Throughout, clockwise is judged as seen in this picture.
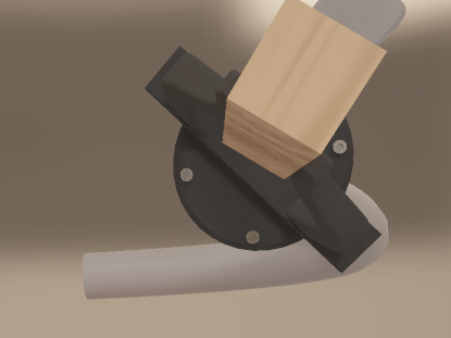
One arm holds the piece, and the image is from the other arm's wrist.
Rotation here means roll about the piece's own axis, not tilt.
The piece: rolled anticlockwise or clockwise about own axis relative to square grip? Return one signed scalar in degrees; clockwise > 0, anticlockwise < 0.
-11.8
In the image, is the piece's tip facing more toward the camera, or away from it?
Toward
